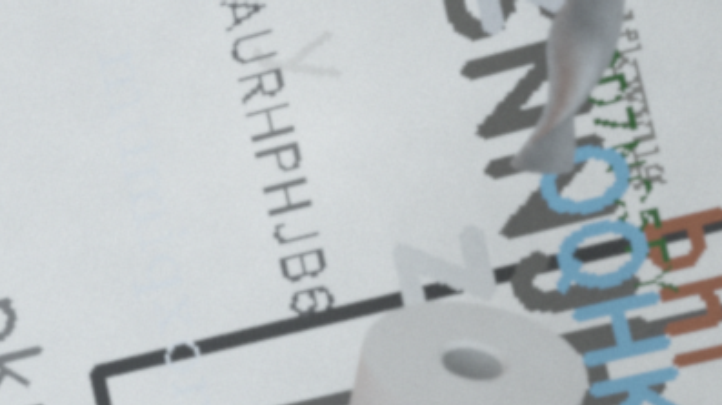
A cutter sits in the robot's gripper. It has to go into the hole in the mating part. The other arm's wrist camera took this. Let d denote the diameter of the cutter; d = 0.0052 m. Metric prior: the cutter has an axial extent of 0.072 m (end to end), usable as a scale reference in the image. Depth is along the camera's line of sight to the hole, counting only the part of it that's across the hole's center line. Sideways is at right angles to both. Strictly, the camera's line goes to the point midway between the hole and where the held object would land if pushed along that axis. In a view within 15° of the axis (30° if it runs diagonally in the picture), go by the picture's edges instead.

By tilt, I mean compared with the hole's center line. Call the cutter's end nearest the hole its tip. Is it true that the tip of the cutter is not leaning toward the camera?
Yes

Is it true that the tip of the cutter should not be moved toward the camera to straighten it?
No

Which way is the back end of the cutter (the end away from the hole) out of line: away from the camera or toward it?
Toward it

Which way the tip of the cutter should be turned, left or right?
It should be turned to the right.

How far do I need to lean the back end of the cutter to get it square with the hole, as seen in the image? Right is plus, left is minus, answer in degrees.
-2°

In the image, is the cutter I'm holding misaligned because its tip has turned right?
No

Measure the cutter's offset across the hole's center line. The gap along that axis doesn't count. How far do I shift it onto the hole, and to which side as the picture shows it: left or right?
1 mm to the left

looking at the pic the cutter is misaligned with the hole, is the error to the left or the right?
to the right

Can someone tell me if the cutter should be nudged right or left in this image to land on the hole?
It should be nudged left.
